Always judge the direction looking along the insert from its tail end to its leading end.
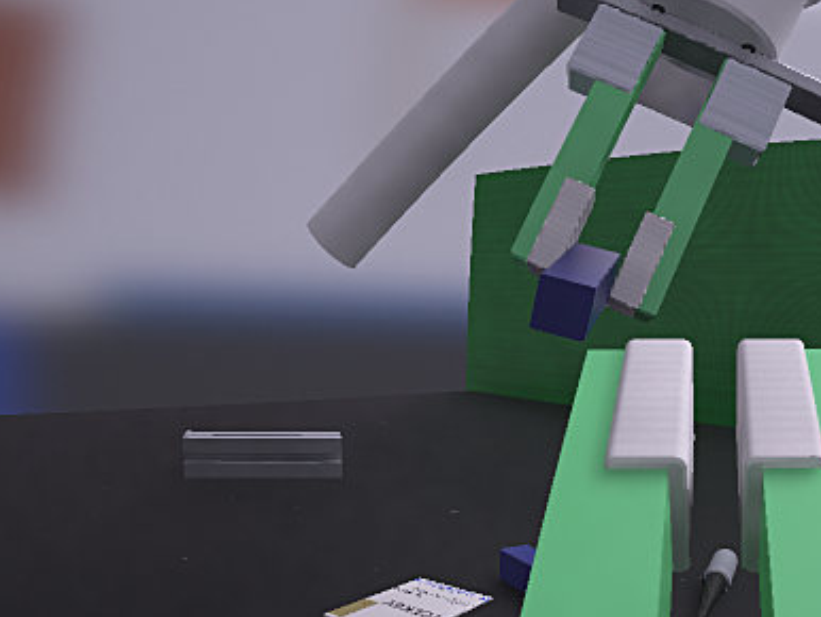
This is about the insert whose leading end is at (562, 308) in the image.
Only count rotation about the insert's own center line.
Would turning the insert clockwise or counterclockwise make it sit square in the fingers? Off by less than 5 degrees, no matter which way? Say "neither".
Counterclockwise
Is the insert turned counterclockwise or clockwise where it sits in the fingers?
Clockwise
